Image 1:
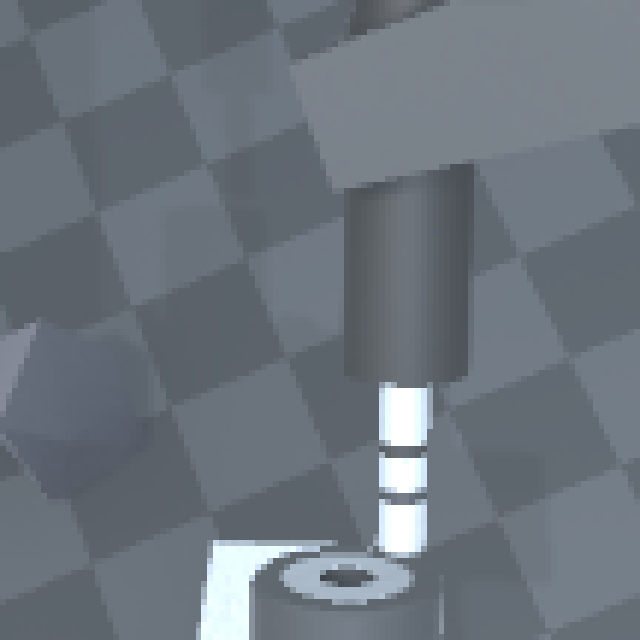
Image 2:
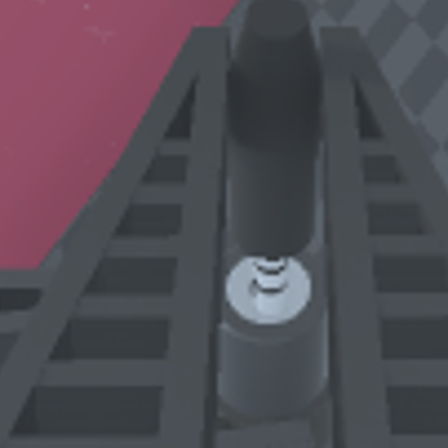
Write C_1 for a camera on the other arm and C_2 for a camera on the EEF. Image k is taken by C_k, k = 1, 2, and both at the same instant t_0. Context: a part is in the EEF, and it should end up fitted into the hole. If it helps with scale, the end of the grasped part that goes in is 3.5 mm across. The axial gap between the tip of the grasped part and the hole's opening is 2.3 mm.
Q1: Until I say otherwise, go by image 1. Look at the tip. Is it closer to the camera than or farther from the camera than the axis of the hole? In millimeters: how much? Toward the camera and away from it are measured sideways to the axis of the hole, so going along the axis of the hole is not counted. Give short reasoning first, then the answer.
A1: Image 1: tip at (401, 551), hole at (347, 577)
Image 2: tip at (270, 304), hole at (268, 287)
Let g be the gap along the axis, d the offset away from image 1's camera, and s the offset to the right in image 1
s ≈ 4.0 mm
In image 1 it looks 2.0 mm out along the axis: 0.93 g + 0.36 d = 2.0
In image 2 it looks 0.2 mm across the axis (right is positive): 0.99 d + 0.17 s = 0.2
Solving: g = 2.3 mm, d = -0.5 mm
So: 0.5 mm closer
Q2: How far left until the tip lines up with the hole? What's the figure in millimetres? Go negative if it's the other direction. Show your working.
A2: Tip at (401, 551), hole at (347, 577)
Gap along the axis ≈ 2.3 mm
Pushed straight in, it lands at (400, 580)
Its miss has a component of 53.5 px right
Scale that way ≈ 13.49 px/mm
Offset = 53.5 / 13.49 = 4.0 mm
So: 4.0
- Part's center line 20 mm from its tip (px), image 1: (407, 289)
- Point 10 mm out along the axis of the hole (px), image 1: (348, 450)
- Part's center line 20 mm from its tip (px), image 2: (273, 188)
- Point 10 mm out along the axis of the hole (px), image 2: (268, 232)
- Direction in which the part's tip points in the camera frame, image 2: [-0.02, 0.80, 0.60]
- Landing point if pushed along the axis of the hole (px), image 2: (270, 317)
